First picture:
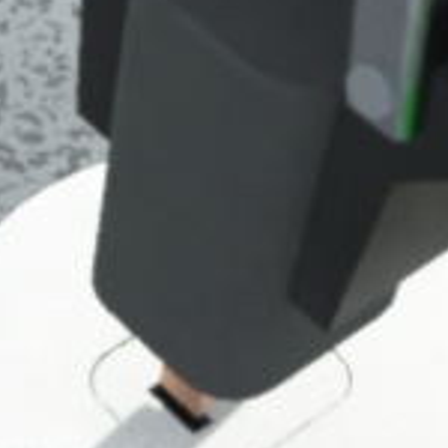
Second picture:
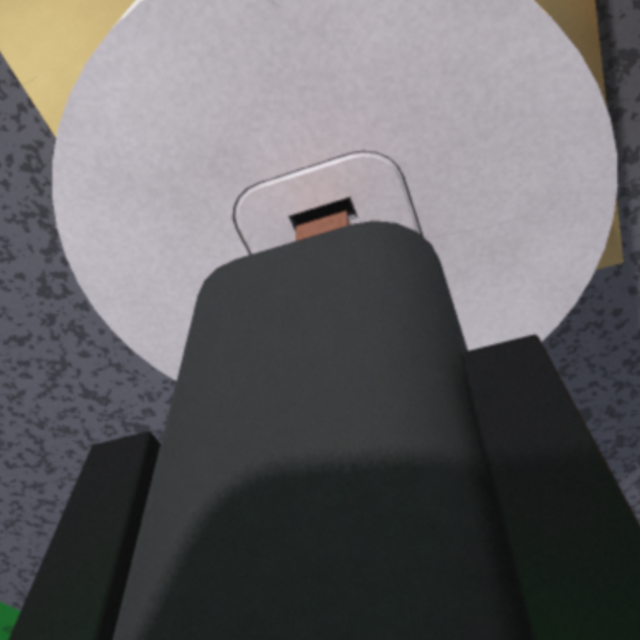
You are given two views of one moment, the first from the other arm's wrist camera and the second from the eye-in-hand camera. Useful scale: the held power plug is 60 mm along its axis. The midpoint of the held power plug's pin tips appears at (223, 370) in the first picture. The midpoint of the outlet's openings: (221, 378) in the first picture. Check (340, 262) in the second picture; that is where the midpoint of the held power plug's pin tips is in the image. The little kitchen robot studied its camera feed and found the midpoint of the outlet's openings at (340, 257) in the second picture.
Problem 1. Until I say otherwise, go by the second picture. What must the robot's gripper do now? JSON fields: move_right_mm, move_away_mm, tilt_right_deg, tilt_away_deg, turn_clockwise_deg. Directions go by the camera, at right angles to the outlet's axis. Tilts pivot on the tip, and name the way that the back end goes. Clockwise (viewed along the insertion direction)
{"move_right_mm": 0.0, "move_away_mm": 0.1, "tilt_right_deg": 0, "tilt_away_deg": 0, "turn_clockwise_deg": 0}
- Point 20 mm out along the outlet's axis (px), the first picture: (248, 263)
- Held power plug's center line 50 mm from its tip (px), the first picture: (299, 45)
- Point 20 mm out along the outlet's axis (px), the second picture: (344, 369)
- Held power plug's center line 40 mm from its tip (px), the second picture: (350, 565)
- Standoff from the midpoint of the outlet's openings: 1 mm
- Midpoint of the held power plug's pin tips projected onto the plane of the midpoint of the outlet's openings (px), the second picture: (339, 256)
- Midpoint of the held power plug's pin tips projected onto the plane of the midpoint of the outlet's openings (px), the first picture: (221, 377)

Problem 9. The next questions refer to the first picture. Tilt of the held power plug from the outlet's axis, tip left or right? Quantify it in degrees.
0°
